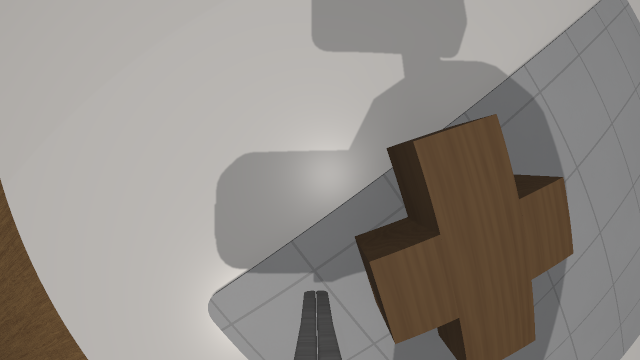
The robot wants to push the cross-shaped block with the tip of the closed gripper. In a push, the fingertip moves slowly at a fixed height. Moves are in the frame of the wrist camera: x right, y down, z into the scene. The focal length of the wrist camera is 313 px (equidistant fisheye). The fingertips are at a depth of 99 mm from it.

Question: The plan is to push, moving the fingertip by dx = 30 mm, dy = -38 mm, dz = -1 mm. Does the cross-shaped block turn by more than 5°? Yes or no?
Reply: Yes
